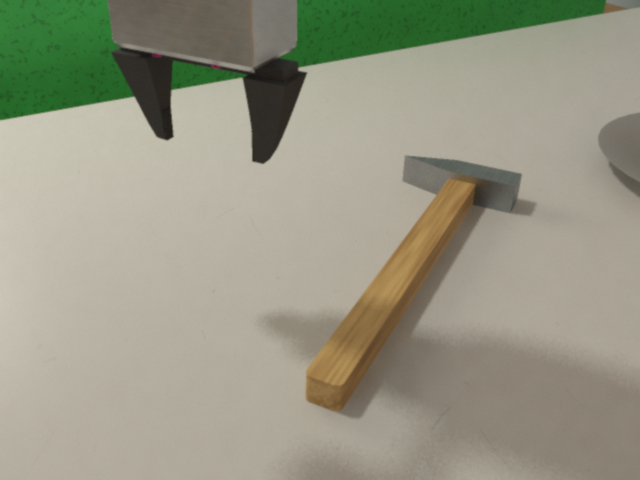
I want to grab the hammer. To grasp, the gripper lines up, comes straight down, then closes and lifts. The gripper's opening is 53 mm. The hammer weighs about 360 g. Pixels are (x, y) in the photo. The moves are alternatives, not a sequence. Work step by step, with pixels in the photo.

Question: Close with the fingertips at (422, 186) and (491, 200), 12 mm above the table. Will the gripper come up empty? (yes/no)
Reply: Way in: clear.
The fingers overlap it by 6 mm from their tips.
Width at the pads: 20 mm
Once gripped, the pads press on it head-on.
Weight: about 360 g
Center of mass: (461, 194), 3 mm horizontally from the middle of where it's gripped
The pads can hold that.
Answer: no

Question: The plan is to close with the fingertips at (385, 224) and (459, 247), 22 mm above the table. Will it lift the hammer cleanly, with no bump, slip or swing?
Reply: Way in: clear.
Between the pads: nothing. They close 5 mm short of it.
Answer: No.

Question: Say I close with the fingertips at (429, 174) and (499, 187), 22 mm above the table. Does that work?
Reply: Way in: clear.
Between the pads: nothing. They close 2 mm to the side of it.
Answer: No
